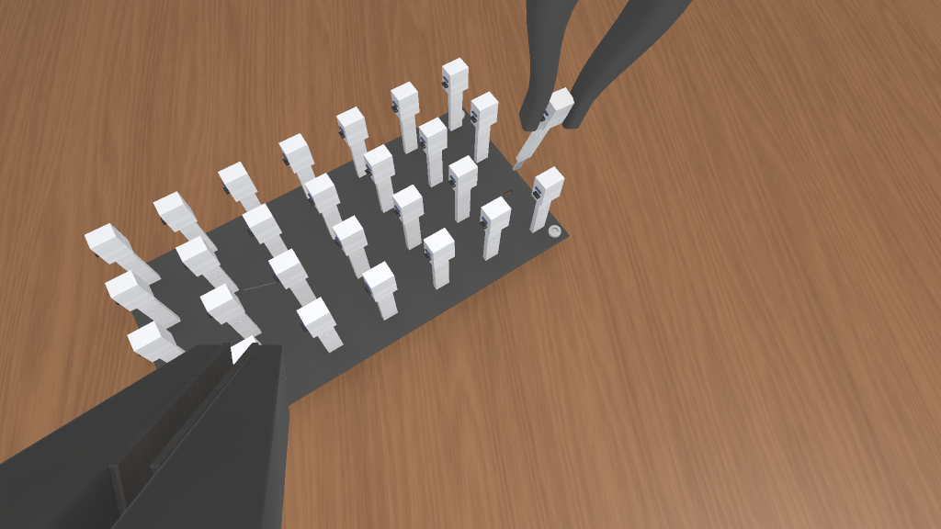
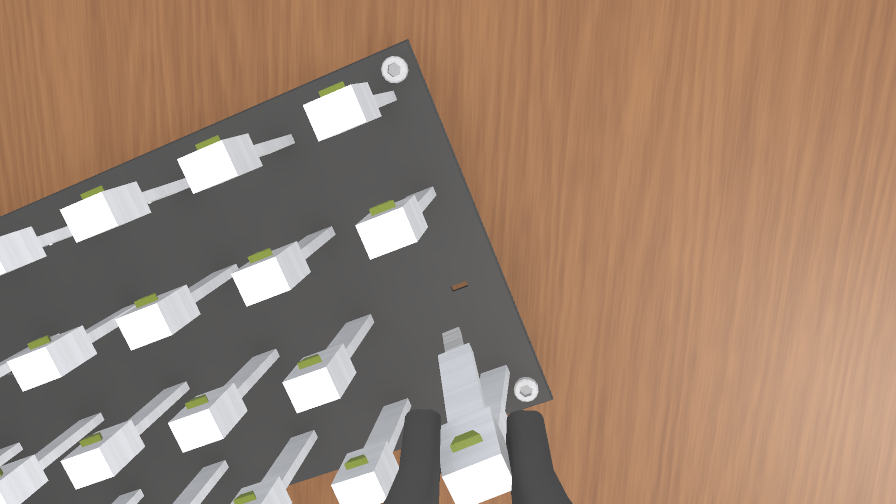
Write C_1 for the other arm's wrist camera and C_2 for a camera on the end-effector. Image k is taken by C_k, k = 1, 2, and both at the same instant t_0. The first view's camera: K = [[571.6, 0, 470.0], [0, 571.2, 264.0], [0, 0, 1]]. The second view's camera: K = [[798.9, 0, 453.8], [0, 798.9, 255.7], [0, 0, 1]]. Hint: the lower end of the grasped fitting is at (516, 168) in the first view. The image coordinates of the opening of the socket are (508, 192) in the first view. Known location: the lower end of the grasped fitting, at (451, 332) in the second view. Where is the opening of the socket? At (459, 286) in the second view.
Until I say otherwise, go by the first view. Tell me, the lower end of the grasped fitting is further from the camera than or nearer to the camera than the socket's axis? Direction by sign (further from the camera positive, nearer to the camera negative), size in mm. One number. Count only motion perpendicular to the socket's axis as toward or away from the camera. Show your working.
The first view: leading end at (516, 168), socket at (508, 192)
The second view: leading end at (451, 332), socket at (459, 286)
Let g be the gap along the axis, d the offset away from the first view's camera, and s the offset to the right in the first view
s ≈ 2.2 mm
In the first view it looks 11.7 mm out along the axis: 0.55 g + 0.84 d - 0.01 s = 11.7
In the second view it looks 10.3 mm out along the axis: 0.3 g - 0.95 d - 0.01 s = 10.3
Solving: g = 25.6 mm, d = -2.8 mm
Final answer: -2.8
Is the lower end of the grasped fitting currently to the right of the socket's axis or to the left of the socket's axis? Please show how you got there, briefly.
Leading end at (516, 168), socket at (508, 192)
Gap along the axis ≈ 25.6 mm
Pushed straight in, it lands at (511, 197)
Its miss has a component of 4.2 px to the right
Scale that way ≈ 1.93 px/mm
Offset = 4.2 / 1.93 = 2.2 mm
Final answer: Right
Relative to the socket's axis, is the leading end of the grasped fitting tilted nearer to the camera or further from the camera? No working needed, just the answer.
Further
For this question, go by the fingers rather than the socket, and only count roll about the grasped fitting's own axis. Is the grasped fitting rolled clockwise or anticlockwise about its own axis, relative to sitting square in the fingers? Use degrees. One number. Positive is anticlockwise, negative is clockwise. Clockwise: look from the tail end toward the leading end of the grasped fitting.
23
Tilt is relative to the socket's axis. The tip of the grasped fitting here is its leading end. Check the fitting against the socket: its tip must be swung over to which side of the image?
Right
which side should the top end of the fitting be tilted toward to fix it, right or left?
left
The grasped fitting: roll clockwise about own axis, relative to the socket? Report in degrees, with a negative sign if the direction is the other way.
0
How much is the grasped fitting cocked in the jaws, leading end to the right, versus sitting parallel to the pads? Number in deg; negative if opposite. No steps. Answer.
-5
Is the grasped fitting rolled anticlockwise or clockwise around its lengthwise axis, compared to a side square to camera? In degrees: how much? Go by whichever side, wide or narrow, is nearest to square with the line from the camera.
Unclear from this view: probably between 51° clockwise and 16° clockwise. I'd look again from closer, or from another side.
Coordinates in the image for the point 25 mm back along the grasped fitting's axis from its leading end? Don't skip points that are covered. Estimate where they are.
(534, 140)
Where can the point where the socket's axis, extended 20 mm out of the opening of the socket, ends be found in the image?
(511, 169)
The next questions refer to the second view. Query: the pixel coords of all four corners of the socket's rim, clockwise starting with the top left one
(450, 286), (466, 280), (468, 286), (452, 291)
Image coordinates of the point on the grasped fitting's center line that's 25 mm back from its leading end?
(462, 388)
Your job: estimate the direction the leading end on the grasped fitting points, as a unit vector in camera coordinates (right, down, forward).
[-0.09, -0.36, 0.93]
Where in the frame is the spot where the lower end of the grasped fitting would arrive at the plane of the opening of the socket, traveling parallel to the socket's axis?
(463, 299)
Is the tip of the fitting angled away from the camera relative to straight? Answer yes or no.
no
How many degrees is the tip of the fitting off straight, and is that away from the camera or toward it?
3°, toward the camera
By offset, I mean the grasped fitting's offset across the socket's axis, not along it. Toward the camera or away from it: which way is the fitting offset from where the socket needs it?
Away
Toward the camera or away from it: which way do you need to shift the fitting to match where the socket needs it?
Toward
